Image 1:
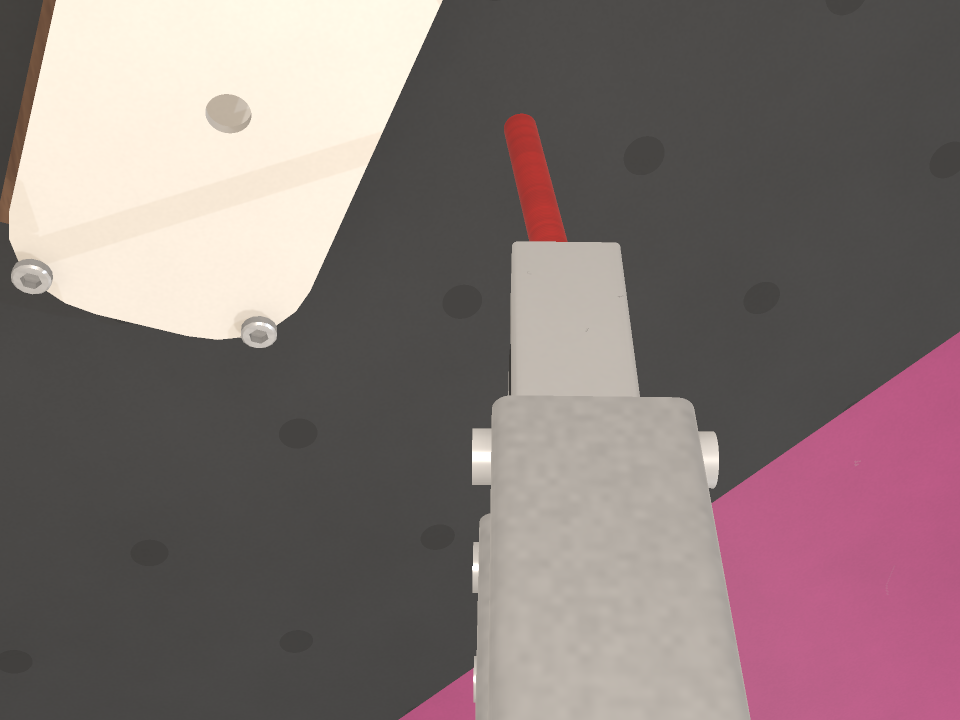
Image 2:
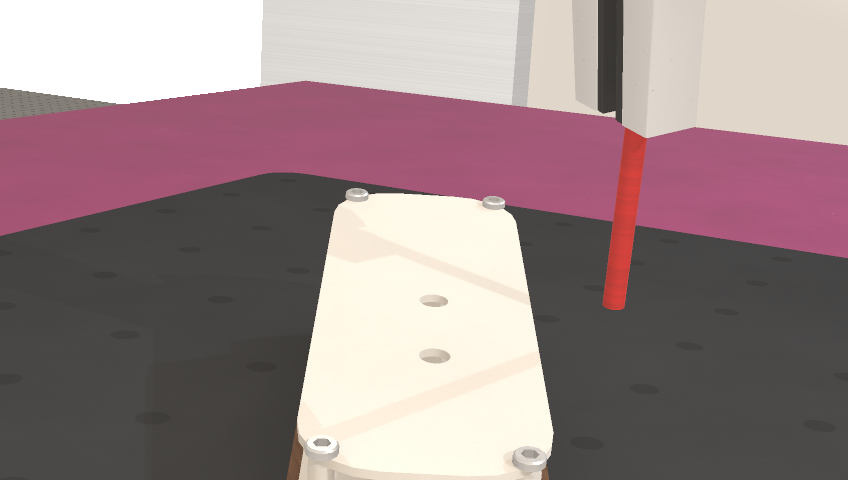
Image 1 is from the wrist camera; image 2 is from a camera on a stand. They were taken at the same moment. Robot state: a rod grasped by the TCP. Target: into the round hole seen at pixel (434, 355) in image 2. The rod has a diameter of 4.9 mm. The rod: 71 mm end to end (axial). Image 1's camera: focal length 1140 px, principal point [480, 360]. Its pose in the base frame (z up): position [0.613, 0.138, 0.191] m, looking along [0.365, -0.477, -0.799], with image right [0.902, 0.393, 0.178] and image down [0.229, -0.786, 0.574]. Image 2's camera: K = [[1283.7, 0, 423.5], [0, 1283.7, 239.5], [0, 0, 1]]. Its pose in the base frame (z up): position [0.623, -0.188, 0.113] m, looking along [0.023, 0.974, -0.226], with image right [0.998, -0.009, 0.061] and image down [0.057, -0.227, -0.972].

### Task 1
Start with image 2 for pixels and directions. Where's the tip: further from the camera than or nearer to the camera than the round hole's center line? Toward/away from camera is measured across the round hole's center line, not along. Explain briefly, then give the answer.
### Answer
Image 2: tip at [613, 305], round hole at [434, 355]
Image 1: tip at [520, 127], round hole at [228, 113]
Let g be the gap along the axis, d the offset away from image 2's camera, and s the offset to the right in image 2
s ≈ 37.3 mm
In image 2 it looks 14.1 mm out along the axis: 0.89 g + 0.46 d - 0.04 s = 14.1
In image 1 it looks -3.4 mm out along the axis: 0.53 g - 0.8 d + 0.27 s = -3.4
Solving: g = 6.6 mm, d = 21.2 mm
So: Further
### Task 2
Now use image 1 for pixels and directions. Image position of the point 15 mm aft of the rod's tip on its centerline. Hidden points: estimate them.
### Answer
[534, 187]
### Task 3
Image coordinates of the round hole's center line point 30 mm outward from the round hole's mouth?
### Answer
[218, 238]
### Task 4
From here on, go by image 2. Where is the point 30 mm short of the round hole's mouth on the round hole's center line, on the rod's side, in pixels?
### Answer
[444, 224]
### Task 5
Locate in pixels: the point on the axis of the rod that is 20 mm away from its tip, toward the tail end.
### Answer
[624, 221]
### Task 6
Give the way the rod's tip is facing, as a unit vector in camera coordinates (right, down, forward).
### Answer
[-0.06, 0.92, 0.38]
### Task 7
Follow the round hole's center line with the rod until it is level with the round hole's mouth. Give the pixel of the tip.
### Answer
[610, 330]
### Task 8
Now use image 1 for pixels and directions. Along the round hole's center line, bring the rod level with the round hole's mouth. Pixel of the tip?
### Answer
[514, 104]
